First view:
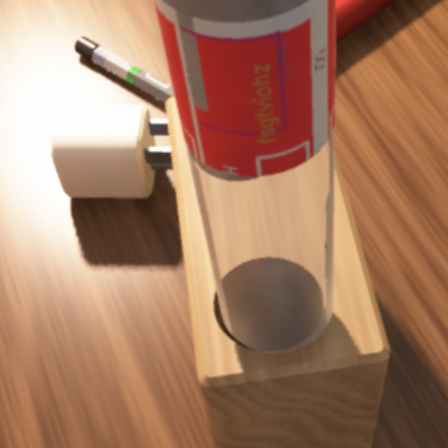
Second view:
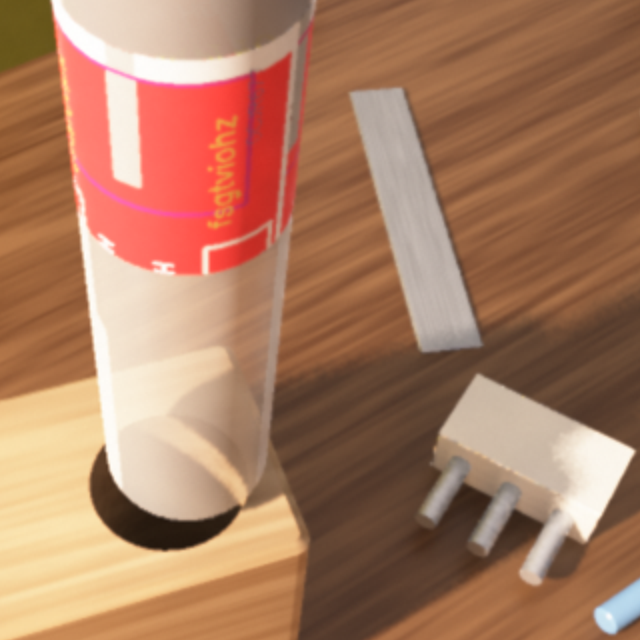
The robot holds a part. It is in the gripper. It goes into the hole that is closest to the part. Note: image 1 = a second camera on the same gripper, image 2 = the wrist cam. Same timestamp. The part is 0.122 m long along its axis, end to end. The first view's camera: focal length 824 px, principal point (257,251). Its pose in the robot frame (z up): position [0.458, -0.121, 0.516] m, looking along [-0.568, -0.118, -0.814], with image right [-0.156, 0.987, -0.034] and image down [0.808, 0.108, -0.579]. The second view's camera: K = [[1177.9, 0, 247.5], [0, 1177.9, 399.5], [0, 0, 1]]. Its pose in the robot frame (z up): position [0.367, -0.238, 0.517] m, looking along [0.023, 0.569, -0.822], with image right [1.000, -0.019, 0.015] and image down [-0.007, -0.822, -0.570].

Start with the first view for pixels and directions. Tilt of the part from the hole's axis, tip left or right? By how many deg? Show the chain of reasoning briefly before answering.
Tip at (277,305)
50 mm back along its center line: (262,159)
If it were straight, that would be at (272,154)
The difference has a component of 11.0 px left
At about 5.72 px/mm, that's 11.0 / 5.72 = 1.9 mm
Its upper end leans asin(1.9 / 50) = 2° that way, so its tip points right
Answer: right, 2 degrees
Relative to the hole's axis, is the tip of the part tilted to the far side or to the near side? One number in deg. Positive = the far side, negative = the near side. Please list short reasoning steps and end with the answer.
Tip at (277,305)
50 mm back along its center line: (262,159)
If it were straight, that would be at (272,154)
The difference has a component of 3.8 px to the near side
At about 4.27 px/mm, that's 3.8 / 4.27 = 0.9 mm
Its upper end leans asin(0.9 / 50) = 1° that way, so its tip points to the far side
Answer: +1
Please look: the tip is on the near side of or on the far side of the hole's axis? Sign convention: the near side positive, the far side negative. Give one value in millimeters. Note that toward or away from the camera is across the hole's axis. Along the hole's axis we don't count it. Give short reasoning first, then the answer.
The first view: tip at (277,305), hole at (268,302)
The second view: tip at (187,452), hole at (168,480)
Let g be the gap along the axis, d the offset away from the first view's camera, and s the offset to the right in the first view
s ≈ 2.0 mm
In the first view it looks -0.7 mm out along the axis: 0.53 g + 0.85 d - 0.01 s = -0.7
In the second view it looks 3.3 mm across the axis (right is positive): -1.0 d - 0.09 s = 3.3
Solving: g = 4.3 mm, d = -3.5 mm
Answer: +3.5
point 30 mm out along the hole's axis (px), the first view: (265,223)
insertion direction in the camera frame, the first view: [0.03, 0.58, 0.81]
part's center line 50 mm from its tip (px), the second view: (186,248)
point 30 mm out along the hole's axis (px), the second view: (160,370)
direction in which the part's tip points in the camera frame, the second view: [-0.04, 0.54, 0.84]
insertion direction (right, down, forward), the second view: [-0.02, 0.57, 0.82]
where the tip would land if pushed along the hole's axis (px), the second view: (188,466)
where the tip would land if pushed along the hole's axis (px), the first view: (277,315)
